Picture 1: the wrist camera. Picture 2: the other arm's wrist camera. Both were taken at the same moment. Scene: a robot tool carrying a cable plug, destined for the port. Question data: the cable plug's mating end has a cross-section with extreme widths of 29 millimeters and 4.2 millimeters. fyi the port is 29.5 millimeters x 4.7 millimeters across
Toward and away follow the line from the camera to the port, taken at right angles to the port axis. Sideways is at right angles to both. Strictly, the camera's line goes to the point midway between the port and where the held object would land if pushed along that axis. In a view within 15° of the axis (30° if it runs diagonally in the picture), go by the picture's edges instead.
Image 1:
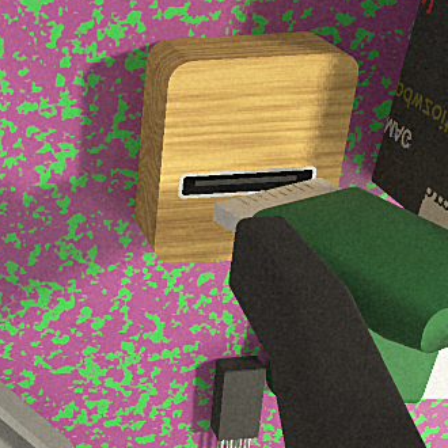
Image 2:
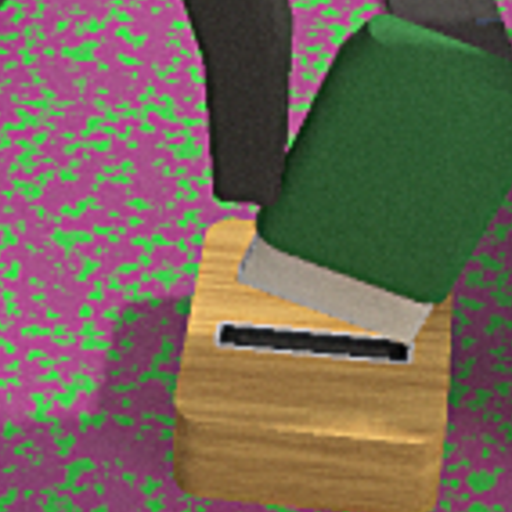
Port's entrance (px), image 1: (247, 182)
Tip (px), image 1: (267, 198)
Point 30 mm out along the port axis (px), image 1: (309, 250)
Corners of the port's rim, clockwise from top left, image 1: (183, 176), (313, 169), (310, 188), (181, 195)
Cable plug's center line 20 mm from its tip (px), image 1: (340, 238)
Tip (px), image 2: (324, 306)
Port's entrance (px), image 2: (313, 342)
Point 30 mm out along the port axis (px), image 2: (323, 190)
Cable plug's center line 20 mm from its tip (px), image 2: (375, 211)
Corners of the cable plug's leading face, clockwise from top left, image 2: (238, 265), (411, 329), (410, 346), (235, 282)
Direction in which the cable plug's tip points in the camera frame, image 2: [-0.32, 0.71, 0.62]
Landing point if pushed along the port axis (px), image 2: (321, 343)
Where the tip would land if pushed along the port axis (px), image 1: (252, 182)
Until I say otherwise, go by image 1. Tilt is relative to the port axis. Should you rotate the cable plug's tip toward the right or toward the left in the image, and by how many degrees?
Toward the right, 15°
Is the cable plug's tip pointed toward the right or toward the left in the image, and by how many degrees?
Toward the left, 15°
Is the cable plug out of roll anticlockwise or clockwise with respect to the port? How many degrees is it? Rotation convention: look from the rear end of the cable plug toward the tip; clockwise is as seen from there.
0°
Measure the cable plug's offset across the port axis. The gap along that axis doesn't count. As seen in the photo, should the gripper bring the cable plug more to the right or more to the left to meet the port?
It should bring it more to the left.
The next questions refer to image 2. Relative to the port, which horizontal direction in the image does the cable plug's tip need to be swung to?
Right
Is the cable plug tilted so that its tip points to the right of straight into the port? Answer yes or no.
no
